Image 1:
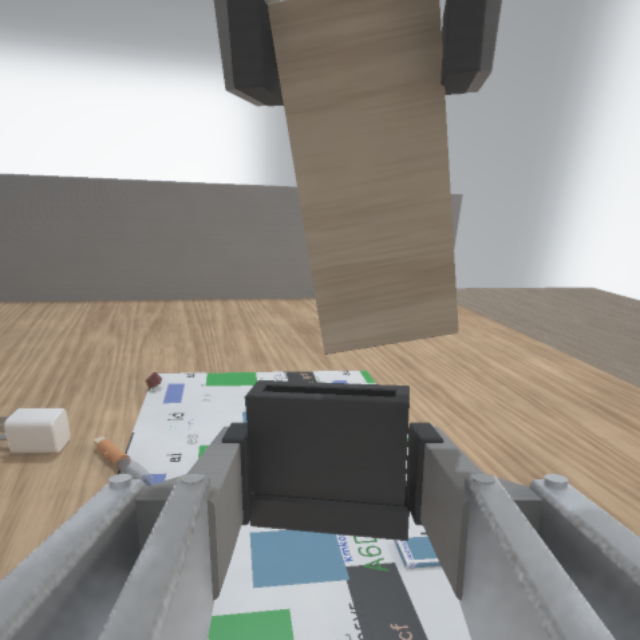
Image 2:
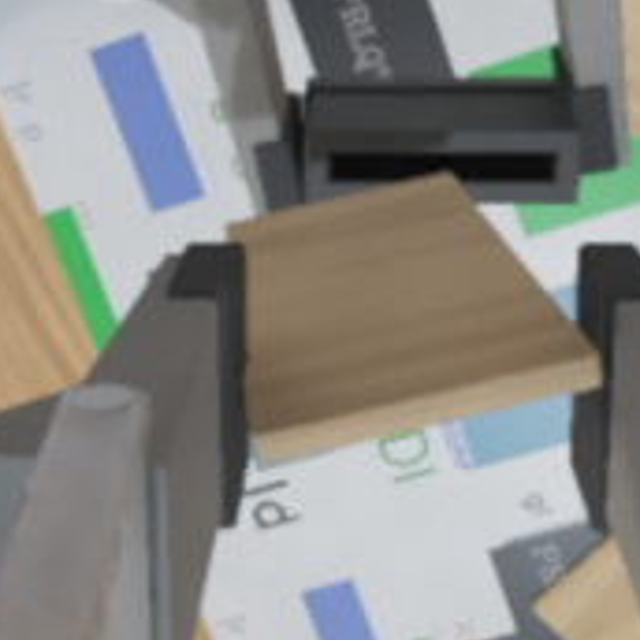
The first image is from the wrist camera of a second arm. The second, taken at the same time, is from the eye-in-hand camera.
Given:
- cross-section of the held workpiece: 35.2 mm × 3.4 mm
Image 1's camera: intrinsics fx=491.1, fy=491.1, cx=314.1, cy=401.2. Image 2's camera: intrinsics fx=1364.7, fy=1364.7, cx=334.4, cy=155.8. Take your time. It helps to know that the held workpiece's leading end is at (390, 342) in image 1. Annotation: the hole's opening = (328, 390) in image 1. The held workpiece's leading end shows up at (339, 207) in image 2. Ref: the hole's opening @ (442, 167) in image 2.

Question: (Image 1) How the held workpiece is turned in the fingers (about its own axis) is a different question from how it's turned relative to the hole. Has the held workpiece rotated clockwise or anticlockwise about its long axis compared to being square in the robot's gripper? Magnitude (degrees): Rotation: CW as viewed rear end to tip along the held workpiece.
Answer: 11 deg anticlockwise
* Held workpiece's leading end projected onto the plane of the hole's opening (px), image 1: (388, 388)
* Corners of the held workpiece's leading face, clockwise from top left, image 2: (223, 223), (449, 171), (453, 192), (228, 244)
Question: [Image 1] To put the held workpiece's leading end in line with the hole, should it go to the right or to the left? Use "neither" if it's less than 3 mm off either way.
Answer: Left
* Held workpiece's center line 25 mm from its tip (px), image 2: (361, 256)
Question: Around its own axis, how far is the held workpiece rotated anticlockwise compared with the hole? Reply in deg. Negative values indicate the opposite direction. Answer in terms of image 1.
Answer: 11
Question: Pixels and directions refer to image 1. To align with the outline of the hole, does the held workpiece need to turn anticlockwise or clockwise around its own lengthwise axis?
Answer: Clockwise
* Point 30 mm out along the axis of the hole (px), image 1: (325, 279)
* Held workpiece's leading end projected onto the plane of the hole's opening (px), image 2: (340, 186)
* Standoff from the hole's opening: 13.0 mm
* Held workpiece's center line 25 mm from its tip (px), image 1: (379, 244)
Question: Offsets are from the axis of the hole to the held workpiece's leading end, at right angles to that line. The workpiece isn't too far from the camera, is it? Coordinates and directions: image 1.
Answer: Yes, it is.
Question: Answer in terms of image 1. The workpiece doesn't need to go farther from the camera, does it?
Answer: No, it doesn't.
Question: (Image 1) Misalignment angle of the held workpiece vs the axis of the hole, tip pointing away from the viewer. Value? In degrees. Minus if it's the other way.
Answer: -1
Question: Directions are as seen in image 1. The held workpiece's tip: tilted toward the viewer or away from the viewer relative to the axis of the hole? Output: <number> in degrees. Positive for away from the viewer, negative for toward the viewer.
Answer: -1
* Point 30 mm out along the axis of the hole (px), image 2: (454, 218)
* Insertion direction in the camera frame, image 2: [0.02, -0.23, 0.97]
